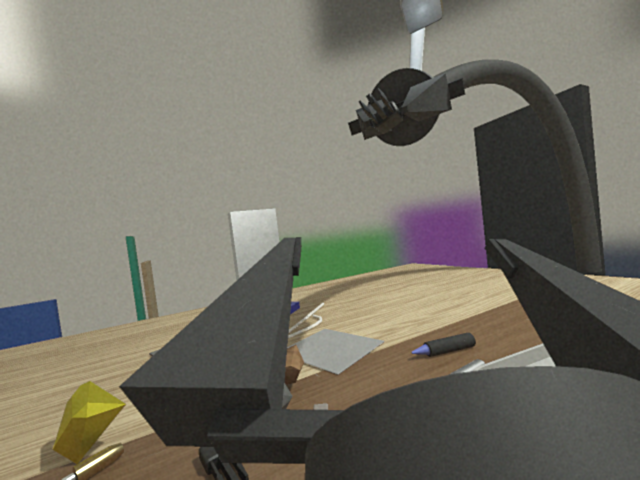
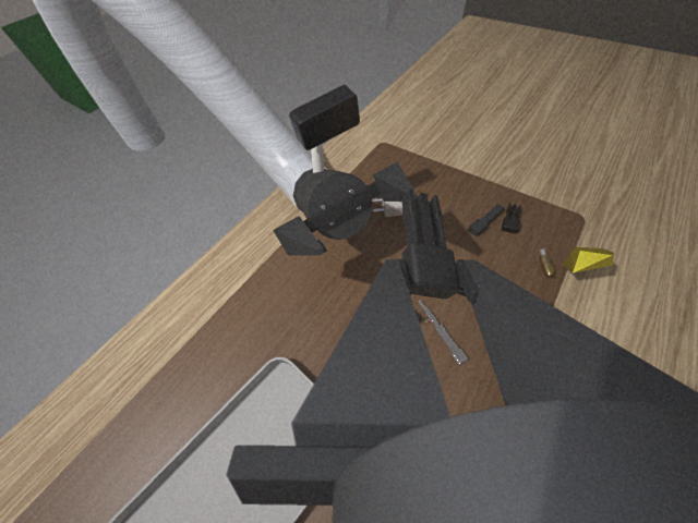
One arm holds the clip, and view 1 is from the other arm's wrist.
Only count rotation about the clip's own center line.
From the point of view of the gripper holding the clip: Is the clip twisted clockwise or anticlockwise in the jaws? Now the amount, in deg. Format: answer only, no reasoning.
clockwise, 18°
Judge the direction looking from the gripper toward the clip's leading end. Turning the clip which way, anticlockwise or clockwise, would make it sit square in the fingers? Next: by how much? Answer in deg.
anticlockwise, 18°
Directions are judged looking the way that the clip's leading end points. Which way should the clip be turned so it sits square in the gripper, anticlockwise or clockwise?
anticlockwise
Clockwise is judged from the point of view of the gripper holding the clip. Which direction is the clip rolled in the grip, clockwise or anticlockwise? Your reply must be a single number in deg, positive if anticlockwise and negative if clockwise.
-18
